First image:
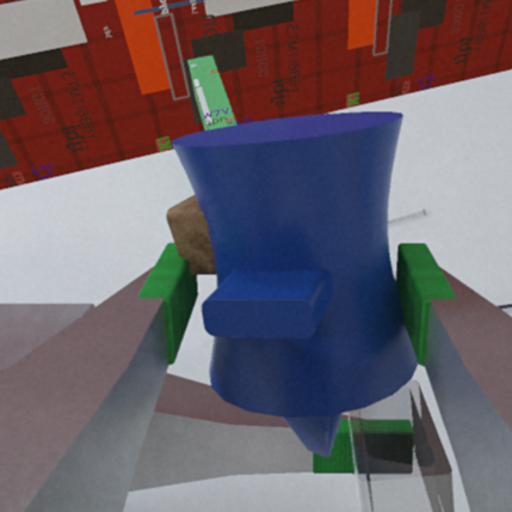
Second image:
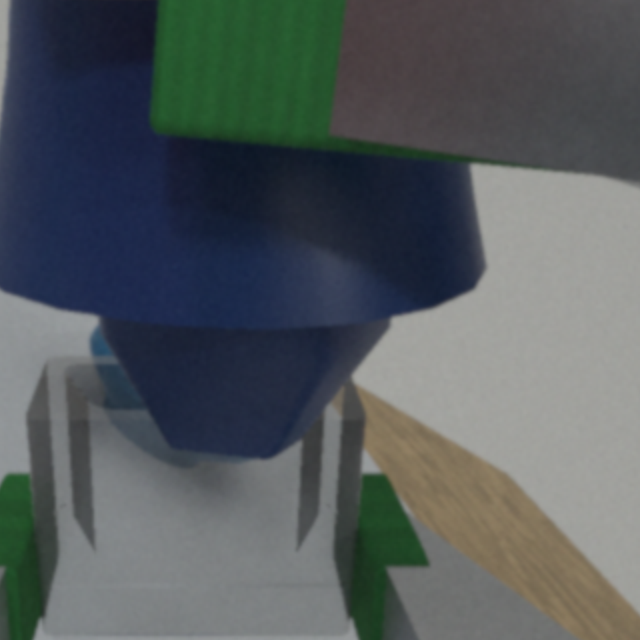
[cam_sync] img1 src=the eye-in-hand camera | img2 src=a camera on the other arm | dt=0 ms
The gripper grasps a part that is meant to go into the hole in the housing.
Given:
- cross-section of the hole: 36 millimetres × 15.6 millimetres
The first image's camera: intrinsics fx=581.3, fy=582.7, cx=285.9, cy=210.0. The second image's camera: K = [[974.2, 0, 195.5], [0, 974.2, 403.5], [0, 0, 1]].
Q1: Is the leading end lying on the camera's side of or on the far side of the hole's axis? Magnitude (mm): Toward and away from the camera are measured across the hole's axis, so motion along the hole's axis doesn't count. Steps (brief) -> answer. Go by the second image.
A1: The second image: leading end at (225,441), hole at (195,385)
The first image: leading end at (322,436), hole at (392,423)
Let g be the gap along the axis, d the offset away from the second image's camera, and s the offset to the right in the second image
s ≈ 3.6 mm
In the second image it looks -6.5 mm out along the axis: 0.92 g + 0.39 d - 0.01 s = -6.5
In the first image it looks -17.8 mm across the axis (right is positive): 1.0 d + 0.08 s = -17.8
Solving: g = 0.6 mm, d = -18.1 mm
Answer: camera's side, 18.1 mm
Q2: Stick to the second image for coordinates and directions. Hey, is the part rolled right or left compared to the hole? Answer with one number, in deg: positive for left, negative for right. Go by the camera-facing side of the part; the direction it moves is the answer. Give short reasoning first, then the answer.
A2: Across its leading end, its midline runs from (158,434) to (294,449)
Matched to the hole, that would run from (155,441) to (294,442)
So it's rolled about 14° left
Answer: 14
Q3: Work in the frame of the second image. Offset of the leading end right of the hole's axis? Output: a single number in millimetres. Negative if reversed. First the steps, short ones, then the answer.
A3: Leading end at (225,441), hole at (195,385)
Gap along the axis ≈ 0.7 mm
Pushed straight in, it lands at (225,447)
Its miss has a component of 29.3 px right
Scale that way ≈ 8.11 px/mm
Offset = 29.3 / 8.11 = 3.6 mm
Answer: 3.6
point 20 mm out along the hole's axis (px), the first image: (385,354)
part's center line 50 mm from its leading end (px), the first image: (301,251)
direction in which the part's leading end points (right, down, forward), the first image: [0.11, 0.97, 0.23]
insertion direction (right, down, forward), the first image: [0.12, 0.97, 0.22]
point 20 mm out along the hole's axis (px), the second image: (195,236)
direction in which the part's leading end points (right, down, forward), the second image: [-0.01, 0.92, 0.40]
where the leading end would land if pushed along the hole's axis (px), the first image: (323,438)
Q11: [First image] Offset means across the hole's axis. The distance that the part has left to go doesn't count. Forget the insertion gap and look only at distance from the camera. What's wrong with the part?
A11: Too close to the camera.
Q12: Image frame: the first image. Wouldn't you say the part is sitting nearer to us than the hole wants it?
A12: Yes
